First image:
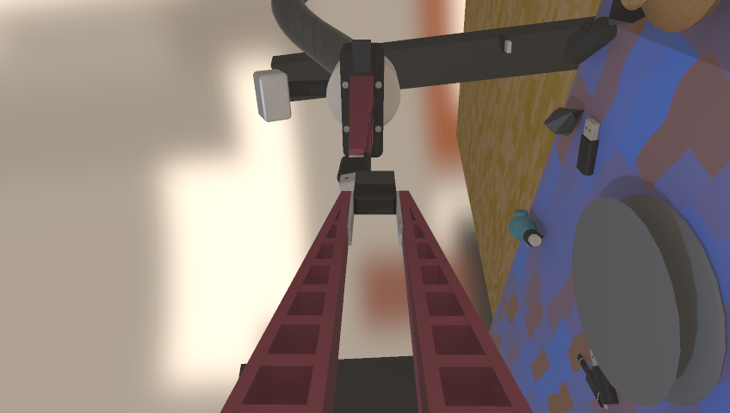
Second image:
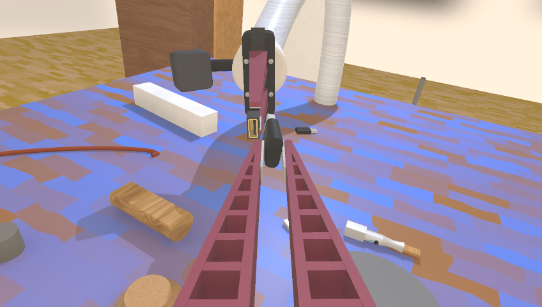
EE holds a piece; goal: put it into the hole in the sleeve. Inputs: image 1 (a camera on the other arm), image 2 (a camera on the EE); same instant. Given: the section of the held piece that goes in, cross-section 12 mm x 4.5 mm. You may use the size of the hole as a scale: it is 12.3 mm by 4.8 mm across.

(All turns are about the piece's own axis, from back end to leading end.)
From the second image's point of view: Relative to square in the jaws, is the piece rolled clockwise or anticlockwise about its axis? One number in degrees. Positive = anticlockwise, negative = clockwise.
-12
